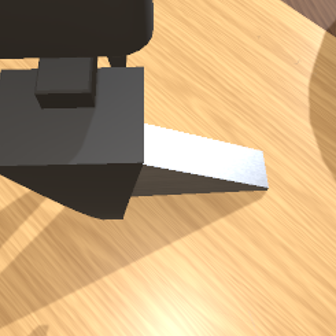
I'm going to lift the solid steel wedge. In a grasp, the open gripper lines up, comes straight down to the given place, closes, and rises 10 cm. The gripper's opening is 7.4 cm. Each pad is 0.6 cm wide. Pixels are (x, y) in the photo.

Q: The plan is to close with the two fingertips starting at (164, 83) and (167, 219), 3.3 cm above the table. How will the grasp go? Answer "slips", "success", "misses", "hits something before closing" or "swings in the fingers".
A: misses
